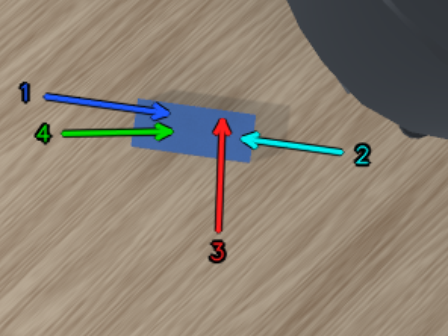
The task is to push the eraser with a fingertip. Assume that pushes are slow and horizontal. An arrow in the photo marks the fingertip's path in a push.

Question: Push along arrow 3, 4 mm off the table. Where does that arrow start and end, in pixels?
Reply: From [218, 230] to [222, 121]

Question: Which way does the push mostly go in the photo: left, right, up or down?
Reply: up

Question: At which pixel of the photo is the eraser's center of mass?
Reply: [193, 131]

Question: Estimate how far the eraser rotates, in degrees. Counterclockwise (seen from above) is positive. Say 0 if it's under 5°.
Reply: 44
